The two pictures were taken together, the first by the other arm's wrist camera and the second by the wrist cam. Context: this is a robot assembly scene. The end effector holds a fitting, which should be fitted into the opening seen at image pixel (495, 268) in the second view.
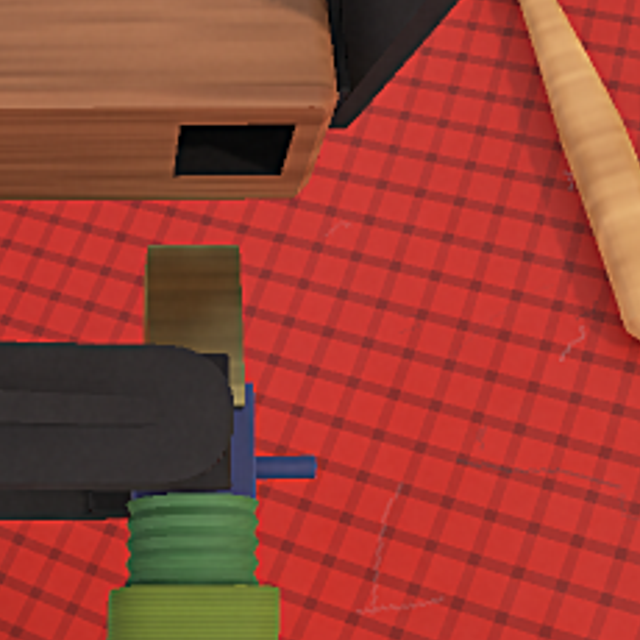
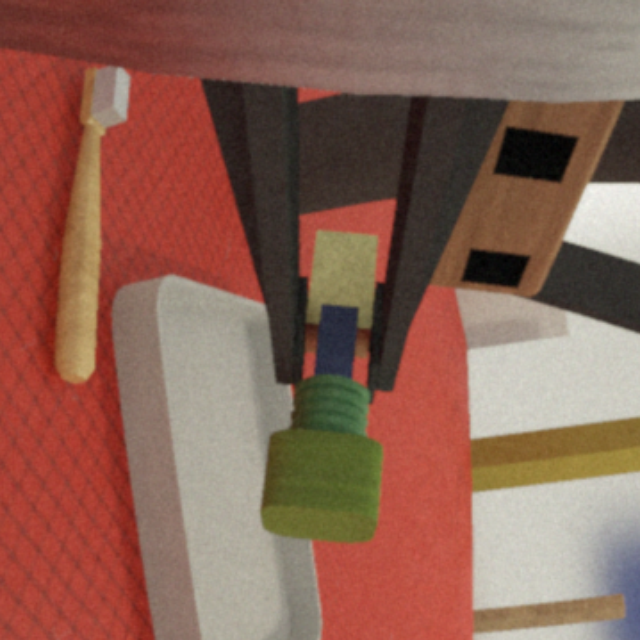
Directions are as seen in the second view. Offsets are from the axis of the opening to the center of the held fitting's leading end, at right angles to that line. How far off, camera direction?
4.8 mm too close to the camera.
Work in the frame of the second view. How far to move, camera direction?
4.8 mm away from the camera.
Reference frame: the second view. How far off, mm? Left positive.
26.7 mm
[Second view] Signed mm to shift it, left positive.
-26.7 mm
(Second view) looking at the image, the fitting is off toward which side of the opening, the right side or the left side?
the left side
